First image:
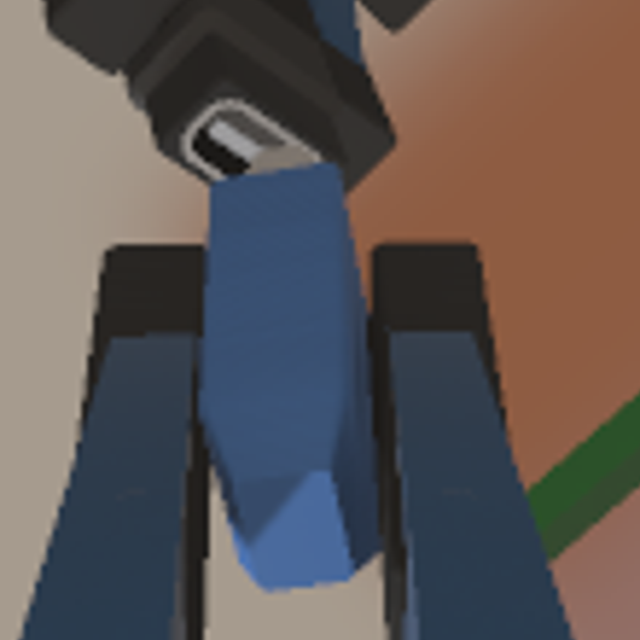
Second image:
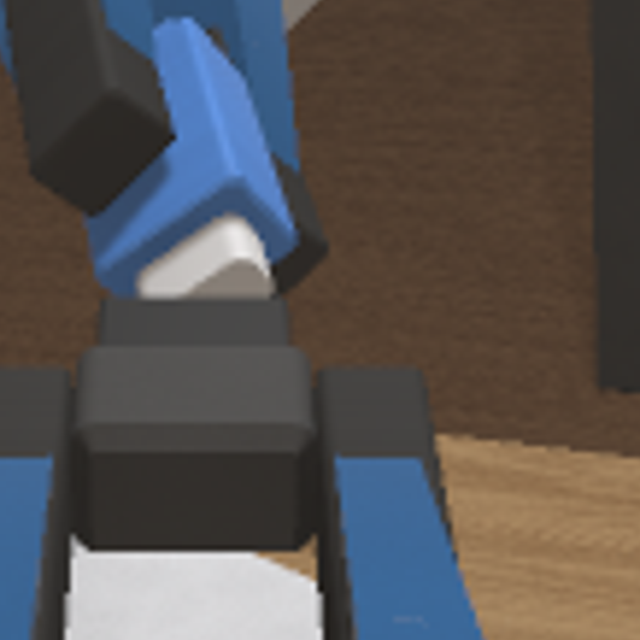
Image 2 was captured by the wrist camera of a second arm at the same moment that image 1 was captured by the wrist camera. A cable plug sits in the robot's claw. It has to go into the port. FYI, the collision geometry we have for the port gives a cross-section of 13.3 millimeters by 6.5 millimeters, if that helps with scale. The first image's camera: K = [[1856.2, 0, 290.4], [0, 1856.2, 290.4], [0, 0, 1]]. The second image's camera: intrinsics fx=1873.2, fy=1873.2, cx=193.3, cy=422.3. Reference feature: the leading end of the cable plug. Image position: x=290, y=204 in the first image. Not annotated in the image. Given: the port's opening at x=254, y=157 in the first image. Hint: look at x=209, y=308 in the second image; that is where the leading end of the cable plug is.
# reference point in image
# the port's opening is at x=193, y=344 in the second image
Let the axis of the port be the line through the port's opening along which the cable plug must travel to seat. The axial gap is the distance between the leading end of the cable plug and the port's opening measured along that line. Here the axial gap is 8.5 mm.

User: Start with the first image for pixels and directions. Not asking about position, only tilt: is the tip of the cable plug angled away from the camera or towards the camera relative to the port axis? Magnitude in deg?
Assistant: 4° away
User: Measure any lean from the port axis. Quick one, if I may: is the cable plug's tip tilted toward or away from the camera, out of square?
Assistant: Away
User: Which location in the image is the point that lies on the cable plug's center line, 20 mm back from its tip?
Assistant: x=291, y=329
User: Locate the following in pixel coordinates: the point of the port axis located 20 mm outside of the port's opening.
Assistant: x=290, y=277
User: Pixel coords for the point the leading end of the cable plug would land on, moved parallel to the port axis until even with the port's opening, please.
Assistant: x=274, y=155
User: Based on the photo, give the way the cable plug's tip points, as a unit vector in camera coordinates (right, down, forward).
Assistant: [-0.01, -0.58, 0.82]
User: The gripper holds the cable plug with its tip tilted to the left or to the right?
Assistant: The tip is tilted to the right.
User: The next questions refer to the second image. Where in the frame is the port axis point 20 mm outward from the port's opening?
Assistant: x=193, y=236
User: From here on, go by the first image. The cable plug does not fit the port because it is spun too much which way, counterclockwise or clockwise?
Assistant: clockwise
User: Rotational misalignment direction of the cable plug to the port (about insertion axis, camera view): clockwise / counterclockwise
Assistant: clockwise
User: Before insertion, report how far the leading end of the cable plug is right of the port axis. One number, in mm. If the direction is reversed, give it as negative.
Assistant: 2.0
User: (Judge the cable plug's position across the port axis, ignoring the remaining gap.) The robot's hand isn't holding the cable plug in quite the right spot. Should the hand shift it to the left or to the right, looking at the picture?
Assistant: It should shift it to the left.
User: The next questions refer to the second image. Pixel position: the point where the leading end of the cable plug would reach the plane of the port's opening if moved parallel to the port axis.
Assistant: x=210, y=356
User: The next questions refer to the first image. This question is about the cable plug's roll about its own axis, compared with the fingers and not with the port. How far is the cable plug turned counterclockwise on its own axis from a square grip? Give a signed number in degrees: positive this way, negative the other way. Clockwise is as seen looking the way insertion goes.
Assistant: 10
